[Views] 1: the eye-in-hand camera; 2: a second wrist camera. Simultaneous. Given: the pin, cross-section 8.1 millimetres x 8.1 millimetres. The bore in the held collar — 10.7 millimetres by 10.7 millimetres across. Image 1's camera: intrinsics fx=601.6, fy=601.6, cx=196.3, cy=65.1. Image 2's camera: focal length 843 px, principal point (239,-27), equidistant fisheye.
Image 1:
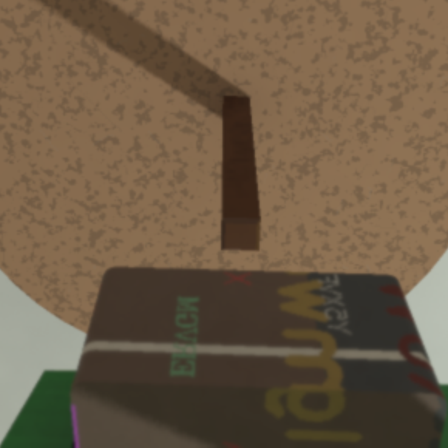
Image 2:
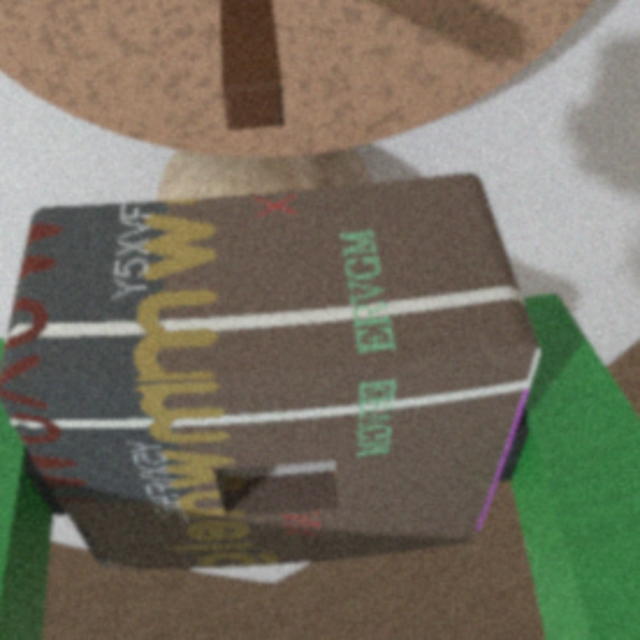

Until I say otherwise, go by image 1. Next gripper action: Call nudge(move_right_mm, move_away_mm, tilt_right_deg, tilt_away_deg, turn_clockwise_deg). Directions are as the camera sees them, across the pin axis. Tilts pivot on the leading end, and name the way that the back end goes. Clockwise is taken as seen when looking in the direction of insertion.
nudge(0.0, 0.7, 0, 0, 0)
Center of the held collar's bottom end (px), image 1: (246,380)
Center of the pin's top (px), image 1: (240,236)
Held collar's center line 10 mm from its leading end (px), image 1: (248,443)
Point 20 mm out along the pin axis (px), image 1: (243,307)
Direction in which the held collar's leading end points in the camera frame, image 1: [0.04, -0.35, 0.94]
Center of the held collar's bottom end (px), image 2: (268,328)
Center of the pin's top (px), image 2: (254,110)
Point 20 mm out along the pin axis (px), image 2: (261,216)
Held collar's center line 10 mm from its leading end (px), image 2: (274,408)
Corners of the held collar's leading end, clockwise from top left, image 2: (26,204), (483,167), (445,403), (112,429)
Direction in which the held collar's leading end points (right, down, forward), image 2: [-0.03, -0.49, 0.87]
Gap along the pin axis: 35.8 mm
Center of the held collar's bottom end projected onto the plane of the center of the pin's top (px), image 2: (254,114)
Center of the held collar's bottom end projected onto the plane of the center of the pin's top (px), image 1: (240,234)
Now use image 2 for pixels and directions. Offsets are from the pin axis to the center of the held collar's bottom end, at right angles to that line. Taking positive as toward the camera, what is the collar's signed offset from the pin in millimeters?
-0.7 mm
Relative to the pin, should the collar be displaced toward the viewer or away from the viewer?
Toward the viewer
